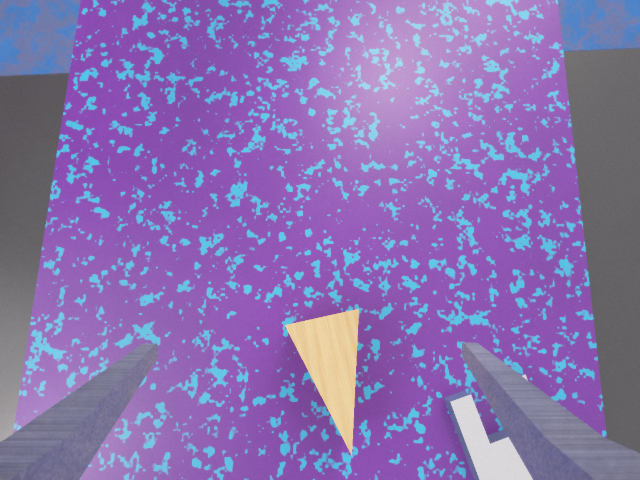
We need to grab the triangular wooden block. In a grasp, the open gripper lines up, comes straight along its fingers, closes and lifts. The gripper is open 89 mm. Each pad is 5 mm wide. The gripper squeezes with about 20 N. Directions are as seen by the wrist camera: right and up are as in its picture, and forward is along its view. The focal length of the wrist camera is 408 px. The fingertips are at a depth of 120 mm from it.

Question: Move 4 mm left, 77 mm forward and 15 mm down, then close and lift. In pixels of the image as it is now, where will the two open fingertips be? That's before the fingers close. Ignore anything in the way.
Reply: (212, 338) and (397, 337)

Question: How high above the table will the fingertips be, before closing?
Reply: 15 mm

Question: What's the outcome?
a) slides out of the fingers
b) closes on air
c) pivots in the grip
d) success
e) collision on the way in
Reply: d

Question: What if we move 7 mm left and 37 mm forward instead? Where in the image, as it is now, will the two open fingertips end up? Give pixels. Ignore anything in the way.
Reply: (178, 323) and (409, 322)

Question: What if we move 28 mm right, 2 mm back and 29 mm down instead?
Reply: (252, 450) and (560, 448)

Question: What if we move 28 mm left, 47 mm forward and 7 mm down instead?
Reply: (135, 335) and (353, 334)

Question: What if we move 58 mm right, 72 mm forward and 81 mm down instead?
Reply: (341, 479) and (530, 478)

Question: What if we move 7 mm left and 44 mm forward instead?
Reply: (185, 319) and (406, 319)

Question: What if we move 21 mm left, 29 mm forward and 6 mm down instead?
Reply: (133, 344) and (377, 344)

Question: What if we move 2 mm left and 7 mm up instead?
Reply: (152, 324) and (455, 323)
